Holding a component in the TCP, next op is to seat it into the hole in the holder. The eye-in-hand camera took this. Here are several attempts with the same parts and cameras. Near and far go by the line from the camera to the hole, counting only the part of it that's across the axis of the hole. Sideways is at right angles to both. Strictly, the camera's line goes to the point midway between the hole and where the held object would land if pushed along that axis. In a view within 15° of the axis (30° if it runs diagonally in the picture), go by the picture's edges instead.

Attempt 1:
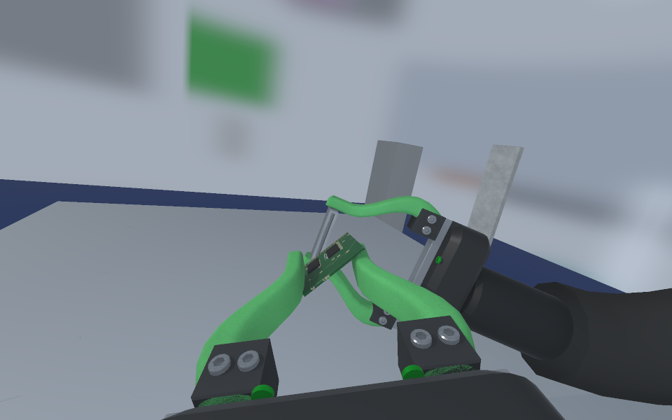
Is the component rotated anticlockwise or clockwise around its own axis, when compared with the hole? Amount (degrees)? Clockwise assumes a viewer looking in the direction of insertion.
Clockwise, 33°

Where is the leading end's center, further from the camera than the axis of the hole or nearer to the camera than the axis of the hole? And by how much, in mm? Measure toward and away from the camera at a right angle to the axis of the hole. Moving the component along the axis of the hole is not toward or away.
Further, 5 mm

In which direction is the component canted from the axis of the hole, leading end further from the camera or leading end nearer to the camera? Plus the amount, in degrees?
Further, 7°
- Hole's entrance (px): [324, 239]
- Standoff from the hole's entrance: 7 mm

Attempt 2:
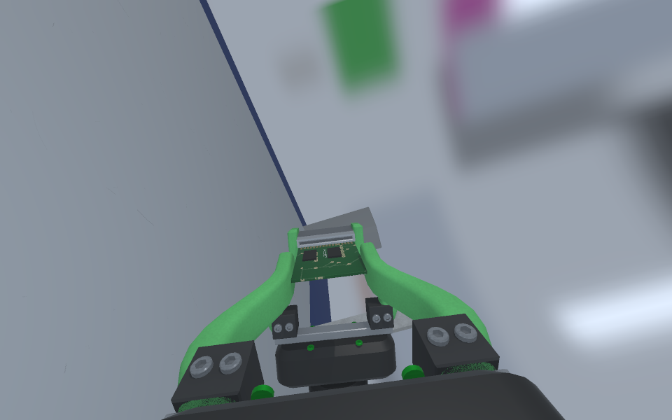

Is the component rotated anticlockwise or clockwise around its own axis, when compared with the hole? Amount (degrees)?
0°

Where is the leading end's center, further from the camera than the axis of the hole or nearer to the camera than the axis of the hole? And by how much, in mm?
0 mm

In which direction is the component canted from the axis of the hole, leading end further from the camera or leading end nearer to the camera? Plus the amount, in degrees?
0°
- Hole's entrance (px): [326, 240]
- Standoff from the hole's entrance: 11 mm

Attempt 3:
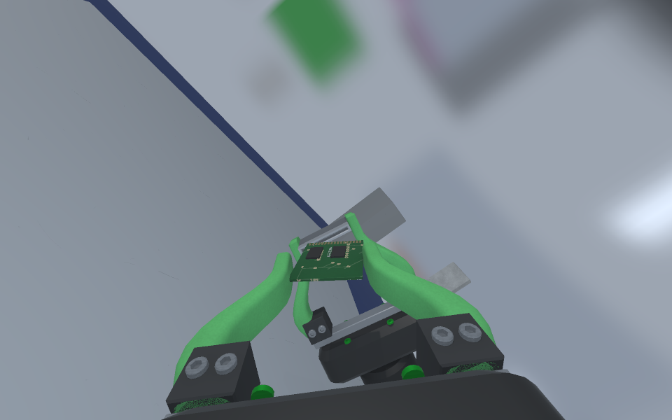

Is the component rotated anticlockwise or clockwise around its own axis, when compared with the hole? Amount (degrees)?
Clockwise, 21°

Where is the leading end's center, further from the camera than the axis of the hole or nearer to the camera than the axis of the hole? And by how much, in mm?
Nearer, 2 mm

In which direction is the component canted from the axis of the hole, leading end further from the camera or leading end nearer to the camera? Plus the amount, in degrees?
Nearer, 3°
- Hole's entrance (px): [324, 239]
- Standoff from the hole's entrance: 17 mm

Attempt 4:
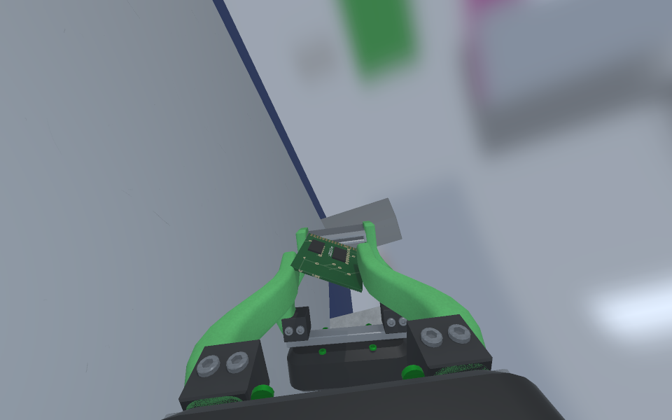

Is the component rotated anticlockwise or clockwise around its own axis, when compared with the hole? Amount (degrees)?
Clockwise, 25°

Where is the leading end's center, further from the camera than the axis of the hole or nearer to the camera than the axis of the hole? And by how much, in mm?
0 mm

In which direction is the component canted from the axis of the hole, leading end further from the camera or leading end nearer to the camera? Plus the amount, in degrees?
Nearer, 3°
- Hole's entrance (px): [335, 241]
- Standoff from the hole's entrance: 2 mm

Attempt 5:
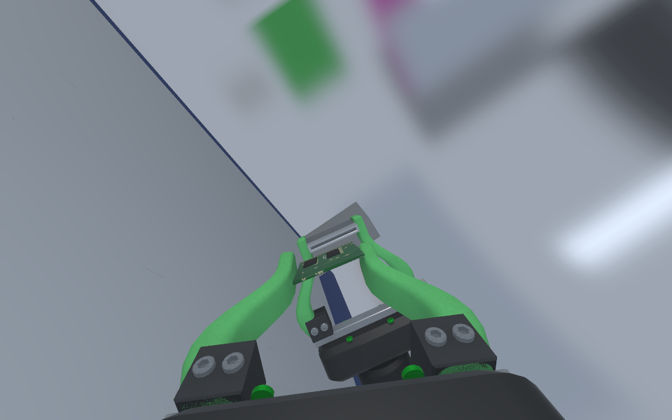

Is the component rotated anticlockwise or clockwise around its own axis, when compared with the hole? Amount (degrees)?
Clockwise, 1°

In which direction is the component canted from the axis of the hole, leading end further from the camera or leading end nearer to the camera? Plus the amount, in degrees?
Further, 10°
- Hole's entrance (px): [333, 238]

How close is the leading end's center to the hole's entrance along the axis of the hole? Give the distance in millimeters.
Can't tell exactly at this size: about 16 to 36 mm. A closer look would settle it.
